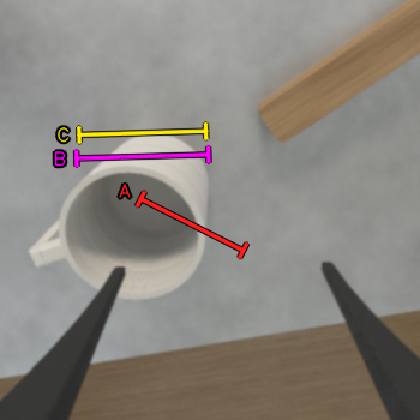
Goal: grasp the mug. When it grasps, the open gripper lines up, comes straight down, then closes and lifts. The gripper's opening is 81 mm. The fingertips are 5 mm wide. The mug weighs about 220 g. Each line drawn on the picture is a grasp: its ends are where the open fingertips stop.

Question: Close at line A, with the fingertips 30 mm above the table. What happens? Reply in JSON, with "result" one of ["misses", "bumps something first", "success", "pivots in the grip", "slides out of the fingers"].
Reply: {"result": "success"}
